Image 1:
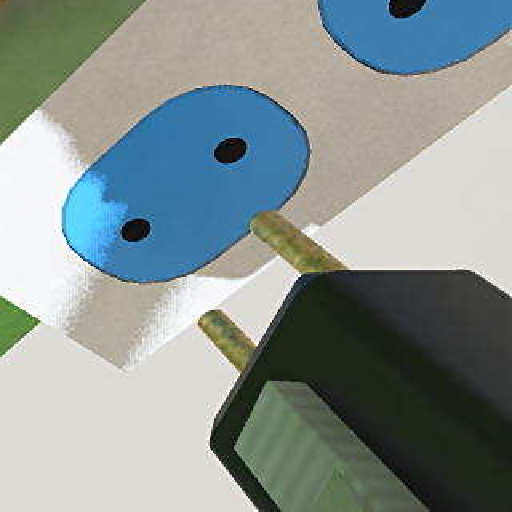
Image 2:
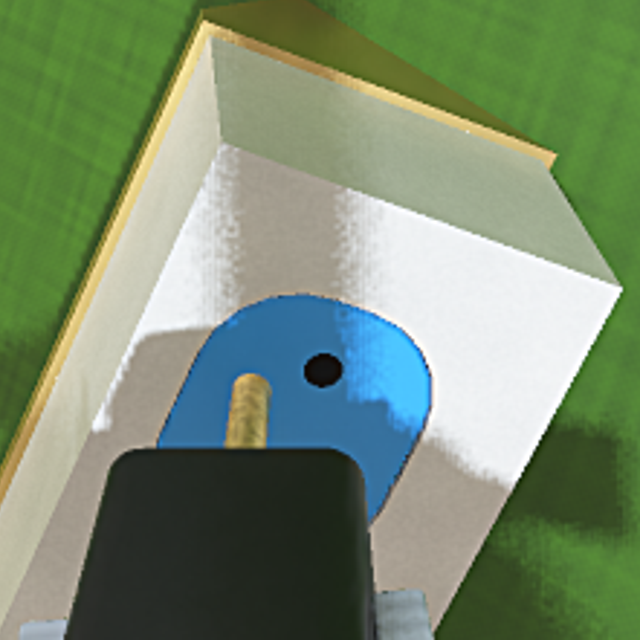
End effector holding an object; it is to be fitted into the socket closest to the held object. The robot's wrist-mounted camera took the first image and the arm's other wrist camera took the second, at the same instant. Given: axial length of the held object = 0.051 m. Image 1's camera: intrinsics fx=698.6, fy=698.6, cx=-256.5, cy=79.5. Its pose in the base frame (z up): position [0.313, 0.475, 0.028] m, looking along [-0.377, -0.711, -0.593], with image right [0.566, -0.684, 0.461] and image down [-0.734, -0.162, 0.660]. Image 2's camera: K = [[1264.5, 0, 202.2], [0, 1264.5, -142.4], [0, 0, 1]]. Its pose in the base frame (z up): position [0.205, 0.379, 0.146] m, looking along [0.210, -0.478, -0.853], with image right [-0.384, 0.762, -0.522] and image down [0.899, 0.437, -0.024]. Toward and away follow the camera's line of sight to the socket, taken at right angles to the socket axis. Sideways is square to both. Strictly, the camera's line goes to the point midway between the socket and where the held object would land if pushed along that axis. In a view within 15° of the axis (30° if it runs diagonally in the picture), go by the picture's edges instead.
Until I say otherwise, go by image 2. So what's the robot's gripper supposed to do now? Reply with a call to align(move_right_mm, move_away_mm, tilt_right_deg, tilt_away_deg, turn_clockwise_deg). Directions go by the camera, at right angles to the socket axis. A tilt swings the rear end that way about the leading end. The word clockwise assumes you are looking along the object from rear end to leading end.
align(4.1, 6.0, 9, 1, 29)
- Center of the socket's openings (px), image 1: (181, 191)
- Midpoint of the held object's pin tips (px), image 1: (234, 270)
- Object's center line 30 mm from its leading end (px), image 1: (431, 456)
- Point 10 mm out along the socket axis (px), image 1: (217, 230)
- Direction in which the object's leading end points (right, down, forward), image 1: [-0.12, -0.45, 0.88]
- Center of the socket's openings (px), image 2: (292, 433)
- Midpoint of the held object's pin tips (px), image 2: (260, 460)
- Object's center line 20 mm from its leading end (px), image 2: (245, 603)
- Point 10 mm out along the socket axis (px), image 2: (301, 492)
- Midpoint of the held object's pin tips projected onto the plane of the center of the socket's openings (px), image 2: (253, 395)
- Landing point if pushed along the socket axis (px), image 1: (193, 224)
